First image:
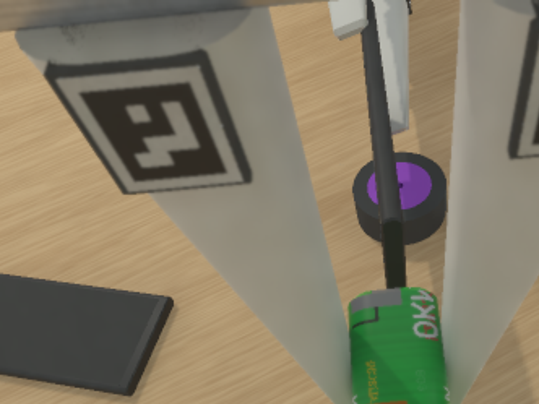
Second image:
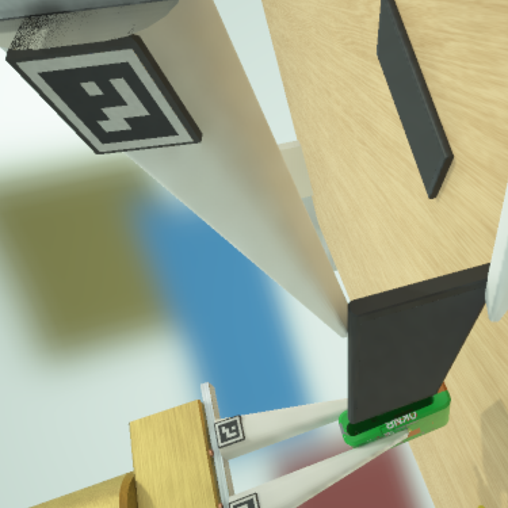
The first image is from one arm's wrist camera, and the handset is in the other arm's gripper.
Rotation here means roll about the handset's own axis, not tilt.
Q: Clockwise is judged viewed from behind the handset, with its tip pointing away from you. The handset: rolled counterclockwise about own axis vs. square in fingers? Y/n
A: Yes

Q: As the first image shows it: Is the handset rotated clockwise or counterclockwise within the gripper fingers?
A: Clockwise

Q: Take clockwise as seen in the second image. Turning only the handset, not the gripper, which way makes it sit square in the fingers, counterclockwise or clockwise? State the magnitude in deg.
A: 17° clockwise
